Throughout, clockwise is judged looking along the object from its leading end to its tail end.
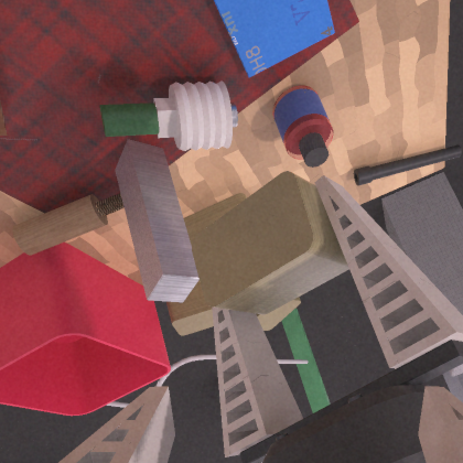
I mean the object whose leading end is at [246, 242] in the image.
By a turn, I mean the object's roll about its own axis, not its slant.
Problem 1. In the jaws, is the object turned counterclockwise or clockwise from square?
Clockwise
